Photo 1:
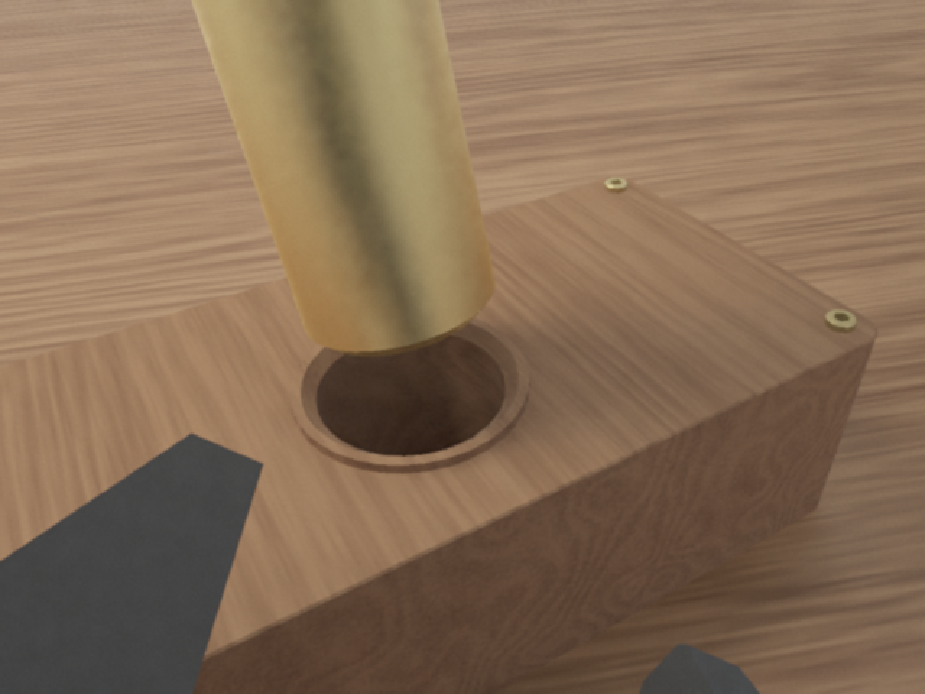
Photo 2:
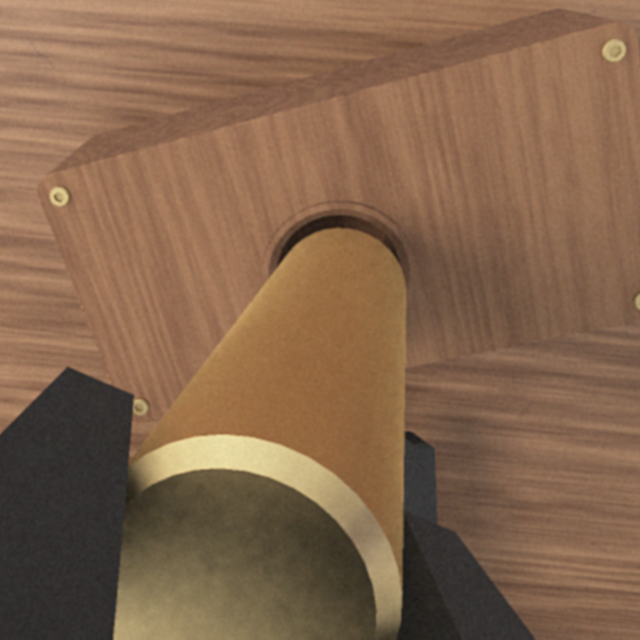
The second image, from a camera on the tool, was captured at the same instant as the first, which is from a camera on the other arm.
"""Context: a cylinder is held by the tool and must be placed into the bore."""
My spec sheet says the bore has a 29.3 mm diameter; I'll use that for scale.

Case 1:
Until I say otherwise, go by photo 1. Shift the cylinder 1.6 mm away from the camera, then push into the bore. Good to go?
Not yet. That move goes the wrong way. Tilt the cylinder's rear end 8 degrees right and 9 degrees towards the camera, pivoting on its tip. Shift the cylinder 1.6 mm towards the camera. Then slide it straight in.
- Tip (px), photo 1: [402, 311]
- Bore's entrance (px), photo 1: [410, 378]
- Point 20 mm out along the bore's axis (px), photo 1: [398, 266]
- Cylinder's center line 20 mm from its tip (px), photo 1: [367, 181]
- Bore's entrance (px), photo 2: [338, 276]
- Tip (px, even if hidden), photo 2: [341, 289]
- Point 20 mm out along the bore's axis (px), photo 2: [341, 313]
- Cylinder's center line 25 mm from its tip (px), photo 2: [330, 320]
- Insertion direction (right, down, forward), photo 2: [0.08, -0.36, 0.93]
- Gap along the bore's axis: 11.3 mm
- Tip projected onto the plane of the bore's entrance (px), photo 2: [339, 269]
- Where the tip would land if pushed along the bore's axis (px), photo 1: [409, 371]
